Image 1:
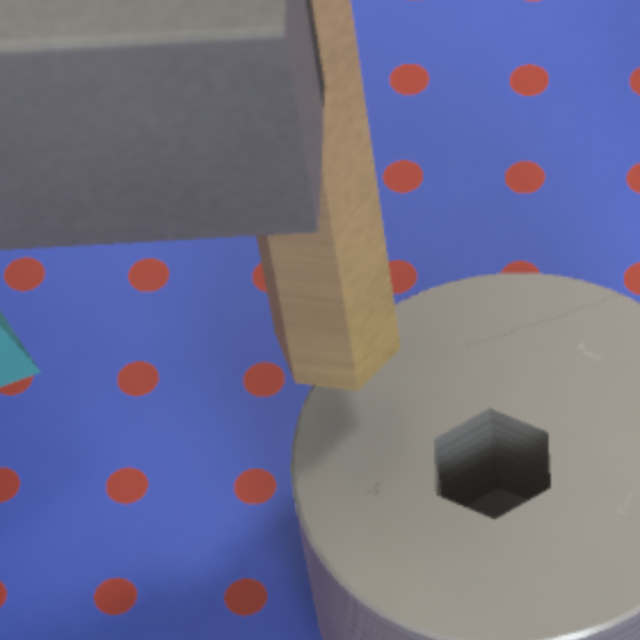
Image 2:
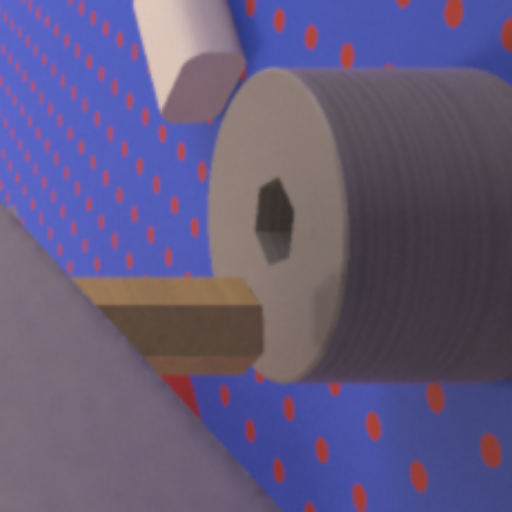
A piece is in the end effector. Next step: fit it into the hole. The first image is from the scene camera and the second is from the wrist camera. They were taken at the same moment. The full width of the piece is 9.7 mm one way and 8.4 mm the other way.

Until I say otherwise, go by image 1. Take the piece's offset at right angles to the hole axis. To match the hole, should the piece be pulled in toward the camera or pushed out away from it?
Pulled in
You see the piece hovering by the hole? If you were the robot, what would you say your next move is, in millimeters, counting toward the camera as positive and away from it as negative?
+8.2 mm
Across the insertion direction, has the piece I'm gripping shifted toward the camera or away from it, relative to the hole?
It has shifted away from the camera.
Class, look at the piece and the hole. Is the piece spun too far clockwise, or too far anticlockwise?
anticlockwise
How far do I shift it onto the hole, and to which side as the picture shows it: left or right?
10.2 mm to the right
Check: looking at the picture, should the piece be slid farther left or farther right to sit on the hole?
Farther right
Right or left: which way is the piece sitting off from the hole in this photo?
left
